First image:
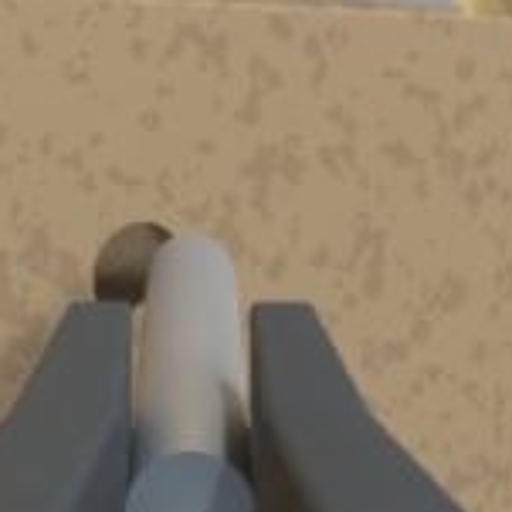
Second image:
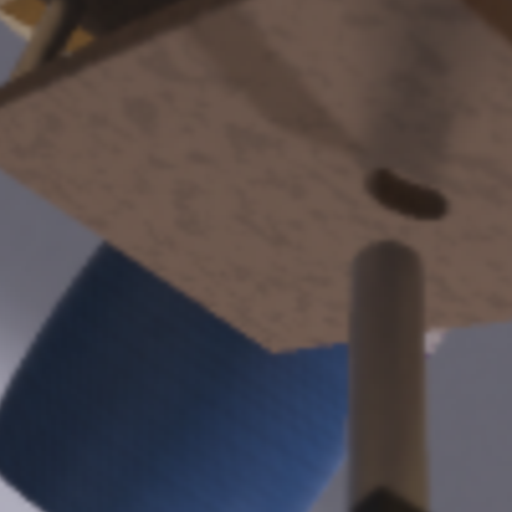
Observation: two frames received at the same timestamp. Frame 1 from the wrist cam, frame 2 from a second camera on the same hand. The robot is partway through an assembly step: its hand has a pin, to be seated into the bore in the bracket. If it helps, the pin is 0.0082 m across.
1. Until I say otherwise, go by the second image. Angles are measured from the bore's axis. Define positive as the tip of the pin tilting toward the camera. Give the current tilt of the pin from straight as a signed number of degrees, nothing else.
-31
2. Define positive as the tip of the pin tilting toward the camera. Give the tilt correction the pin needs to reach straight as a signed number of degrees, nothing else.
31
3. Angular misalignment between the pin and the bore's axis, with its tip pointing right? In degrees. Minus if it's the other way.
-13
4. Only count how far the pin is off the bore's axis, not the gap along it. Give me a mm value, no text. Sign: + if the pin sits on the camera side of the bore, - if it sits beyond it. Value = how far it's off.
-1
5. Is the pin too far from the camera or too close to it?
Too far from the camera, by 1 mm.
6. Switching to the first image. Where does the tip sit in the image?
(191, 276)
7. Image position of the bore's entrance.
(138, 274)
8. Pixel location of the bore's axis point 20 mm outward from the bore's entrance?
(257, 317)
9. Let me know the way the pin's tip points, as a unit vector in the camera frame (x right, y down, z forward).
[0.01, -0.23, 0.97]
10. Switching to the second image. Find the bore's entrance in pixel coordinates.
(405, 195)
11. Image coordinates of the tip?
(387, 270)
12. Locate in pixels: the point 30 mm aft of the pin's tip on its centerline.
(387, 454)
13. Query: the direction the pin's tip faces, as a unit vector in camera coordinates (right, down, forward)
[-0.01, -0.75, 0.66]
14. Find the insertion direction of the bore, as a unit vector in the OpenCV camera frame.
[0.35, -0.91, 0.24]
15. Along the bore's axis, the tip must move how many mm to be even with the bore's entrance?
9 mm
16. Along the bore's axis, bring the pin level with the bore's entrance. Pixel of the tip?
(415, 202)
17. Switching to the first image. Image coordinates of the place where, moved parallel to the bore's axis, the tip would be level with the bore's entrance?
(138, 258)
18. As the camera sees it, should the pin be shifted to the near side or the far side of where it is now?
the far side
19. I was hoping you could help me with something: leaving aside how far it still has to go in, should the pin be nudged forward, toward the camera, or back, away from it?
back
